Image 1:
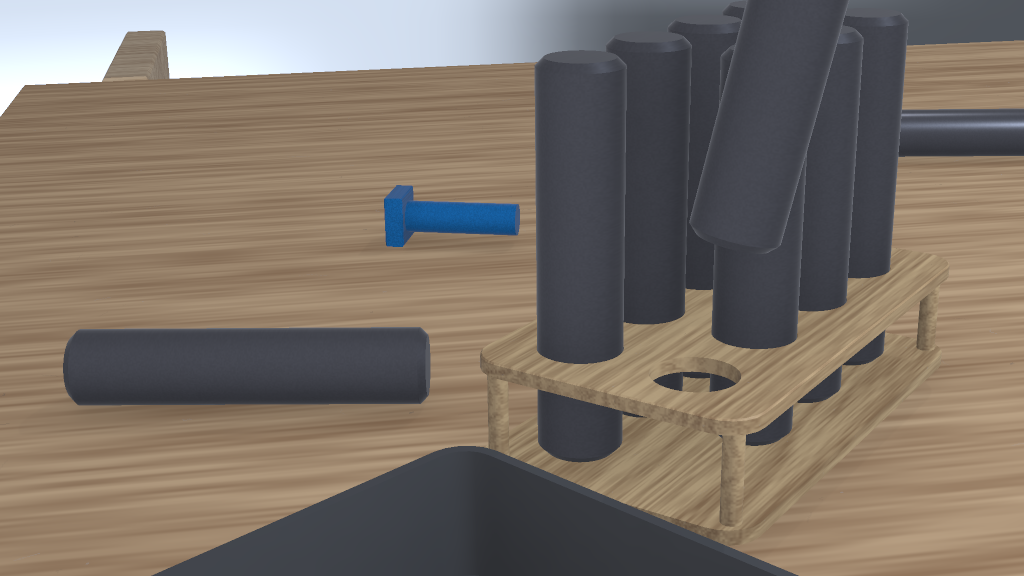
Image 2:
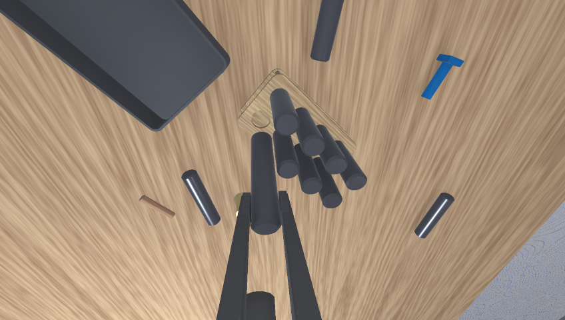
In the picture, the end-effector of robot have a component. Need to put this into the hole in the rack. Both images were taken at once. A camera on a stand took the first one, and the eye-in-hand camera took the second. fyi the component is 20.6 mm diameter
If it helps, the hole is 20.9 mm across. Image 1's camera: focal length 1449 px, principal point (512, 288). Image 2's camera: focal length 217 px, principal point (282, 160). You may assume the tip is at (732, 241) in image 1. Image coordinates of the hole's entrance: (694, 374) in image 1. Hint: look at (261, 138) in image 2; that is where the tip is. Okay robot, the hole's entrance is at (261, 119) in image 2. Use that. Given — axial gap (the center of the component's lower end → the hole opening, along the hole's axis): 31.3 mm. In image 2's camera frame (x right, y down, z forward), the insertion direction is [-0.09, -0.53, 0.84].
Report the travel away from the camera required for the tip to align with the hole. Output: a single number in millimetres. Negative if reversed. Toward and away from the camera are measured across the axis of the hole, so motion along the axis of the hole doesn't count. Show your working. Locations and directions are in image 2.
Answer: Image 2: tip at (261, 138), hole at (261, 119)
Image 1: tip at (732, 241), hole at (694, 374)
Let g be the gap along the axis, d the offset away from image 2's camera, and s the offset to the right in image 2
s ≈ 0.0 mm
In image 2 it looks 18.6 mm out along the axis: 0.37 g + 0.93 d = 18.6
In image 1 it looks 29.6 mm out along the axis: 0.92 g + 0.09 d + 0.37 s = 29.6
Solving: g = 31.4 mm, d = 7.5 mm
=> -7.5
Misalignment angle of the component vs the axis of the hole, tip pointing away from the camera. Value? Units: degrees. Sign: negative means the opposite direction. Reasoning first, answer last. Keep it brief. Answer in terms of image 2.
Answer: If it were straight, the component would be seen about 27° from end-on
It's seen about 40° from end-on
Its rear end leans 40 - 27 = 13° farther from the camera, so its tip points closer to the camera
=> -13
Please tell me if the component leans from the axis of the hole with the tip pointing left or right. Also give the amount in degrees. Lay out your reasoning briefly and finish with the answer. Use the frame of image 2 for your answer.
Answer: Tip at (261, 138)
50 mm back along its center line: (263, 177)
If it were straight, that would be at (261, 166)
The difference has a component of 1.4 px right
At about 1.24 px/mm, that's 1.4 / 1.24 = 1.1 mm
Its rear end leans asin(1.1 / 50) = 1° that way, so its tip points left
=> Left, 1 degree
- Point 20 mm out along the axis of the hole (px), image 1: (697, 291)
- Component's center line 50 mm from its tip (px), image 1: (792, 17)
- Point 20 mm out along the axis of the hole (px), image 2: (261, 126)
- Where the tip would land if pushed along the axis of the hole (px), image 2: (261, 126)
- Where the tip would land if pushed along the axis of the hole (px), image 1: (727, 372)
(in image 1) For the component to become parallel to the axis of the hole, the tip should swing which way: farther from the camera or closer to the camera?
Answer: Farther
